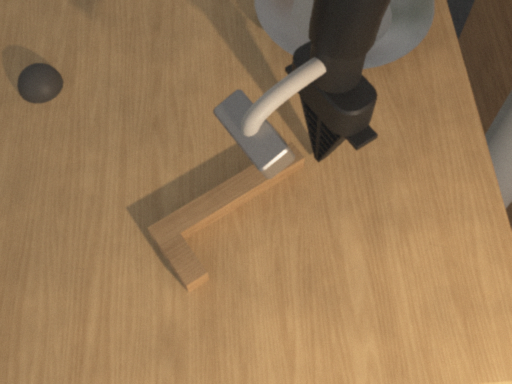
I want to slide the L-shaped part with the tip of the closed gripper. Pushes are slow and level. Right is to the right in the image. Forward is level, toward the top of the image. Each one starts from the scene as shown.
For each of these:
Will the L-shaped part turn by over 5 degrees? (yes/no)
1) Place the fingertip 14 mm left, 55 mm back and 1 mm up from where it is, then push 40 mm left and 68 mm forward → yes
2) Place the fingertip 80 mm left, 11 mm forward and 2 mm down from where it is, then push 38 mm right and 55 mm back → yes
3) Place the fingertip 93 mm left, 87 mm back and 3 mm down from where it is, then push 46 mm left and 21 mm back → yes
